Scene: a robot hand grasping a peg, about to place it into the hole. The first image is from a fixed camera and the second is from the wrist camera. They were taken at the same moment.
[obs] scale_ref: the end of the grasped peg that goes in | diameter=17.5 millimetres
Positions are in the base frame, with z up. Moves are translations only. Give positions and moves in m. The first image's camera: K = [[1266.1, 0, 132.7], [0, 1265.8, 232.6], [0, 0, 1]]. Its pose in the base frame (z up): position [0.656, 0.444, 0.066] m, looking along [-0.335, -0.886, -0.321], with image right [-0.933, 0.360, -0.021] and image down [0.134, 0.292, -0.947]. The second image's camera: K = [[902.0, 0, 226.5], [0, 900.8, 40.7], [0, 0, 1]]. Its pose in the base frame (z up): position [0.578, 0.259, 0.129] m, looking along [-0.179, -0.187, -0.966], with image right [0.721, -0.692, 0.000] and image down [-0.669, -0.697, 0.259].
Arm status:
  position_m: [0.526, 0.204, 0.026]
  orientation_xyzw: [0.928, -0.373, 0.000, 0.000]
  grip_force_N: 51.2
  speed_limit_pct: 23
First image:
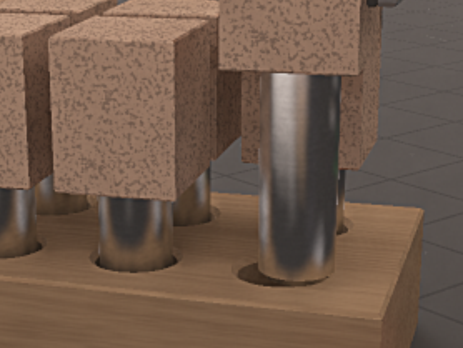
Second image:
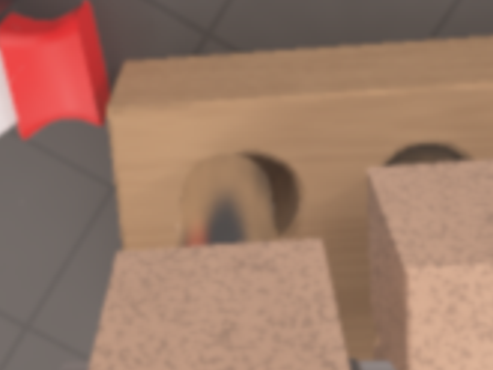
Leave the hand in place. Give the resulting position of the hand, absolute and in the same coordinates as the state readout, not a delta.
[0.526, 0.204, 0.026]
